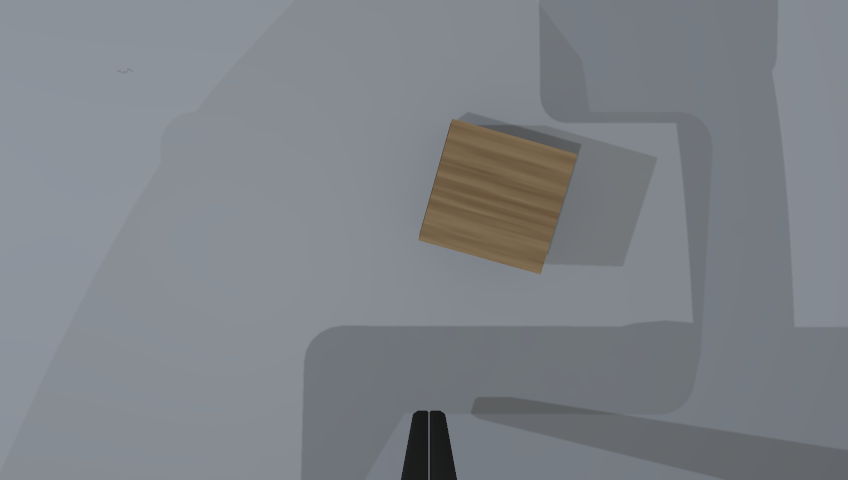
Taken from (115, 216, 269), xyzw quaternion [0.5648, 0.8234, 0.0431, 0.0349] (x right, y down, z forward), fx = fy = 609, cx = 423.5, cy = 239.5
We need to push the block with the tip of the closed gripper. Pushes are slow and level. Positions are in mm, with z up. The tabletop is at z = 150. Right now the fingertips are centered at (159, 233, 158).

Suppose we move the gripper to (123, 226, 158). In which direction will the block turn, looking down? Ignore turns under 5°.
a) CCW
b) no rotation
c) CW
c

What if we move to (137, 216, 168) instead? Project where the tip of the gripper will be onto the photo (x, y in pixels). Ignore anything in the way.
(380, 291)
